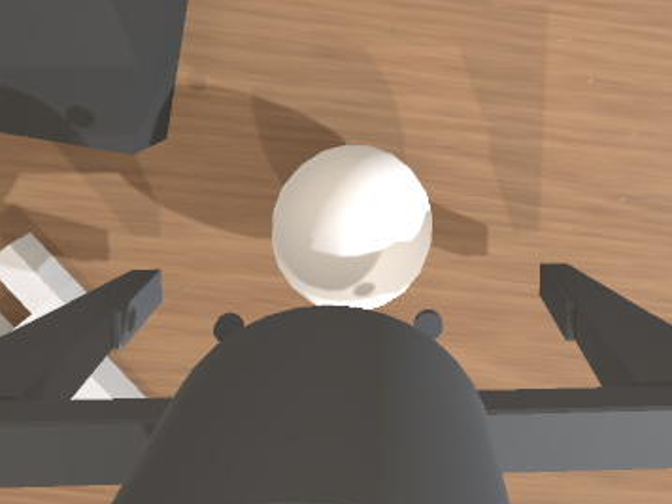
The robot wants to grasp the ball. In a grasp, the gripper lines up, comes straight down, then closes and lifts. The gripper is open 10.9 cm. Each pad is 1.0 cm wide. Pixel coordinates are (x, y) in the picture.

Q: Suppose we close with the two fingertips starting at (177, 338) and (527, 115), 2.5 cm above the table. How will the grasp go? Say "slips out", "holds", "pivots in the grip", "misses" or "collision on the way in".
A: holds
